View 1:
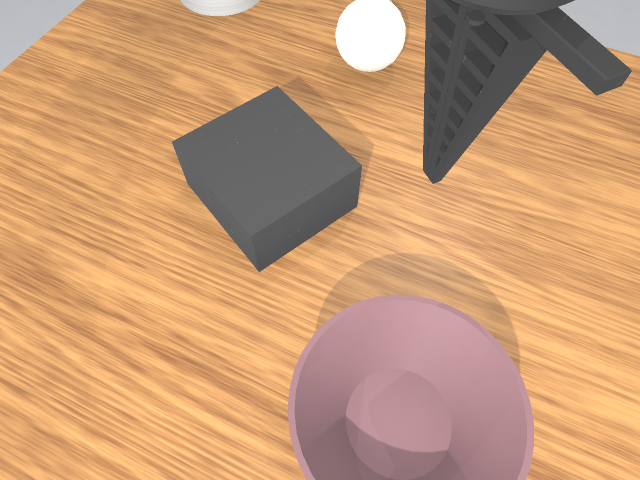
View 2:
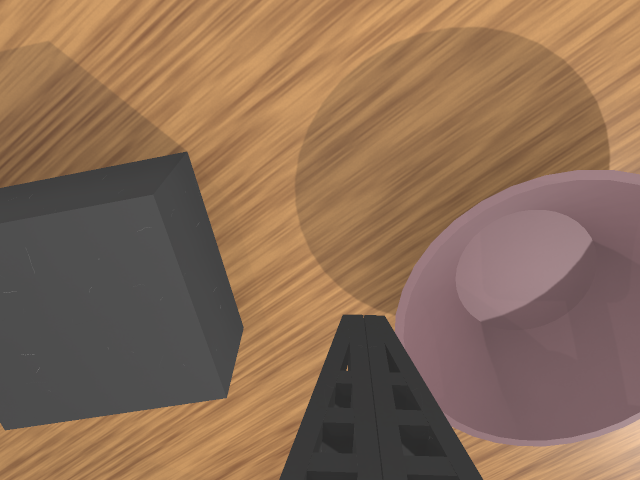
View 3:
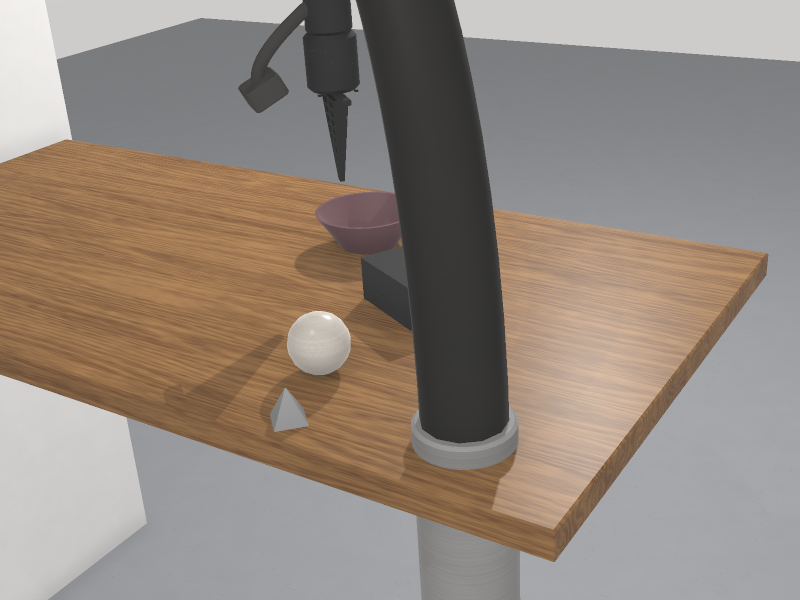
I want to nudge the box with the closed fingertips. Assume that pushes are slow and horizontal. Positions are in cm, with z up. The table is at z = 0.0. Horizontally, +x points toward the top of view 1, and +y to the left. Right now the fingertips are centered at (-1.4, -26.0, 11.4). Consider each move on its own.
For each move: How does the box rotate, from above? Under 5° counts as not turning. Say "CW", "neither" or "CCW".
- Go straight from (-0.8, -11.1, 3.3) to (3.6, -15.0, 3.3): neither
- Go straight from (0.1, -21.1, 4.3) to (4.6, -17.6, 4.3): neither
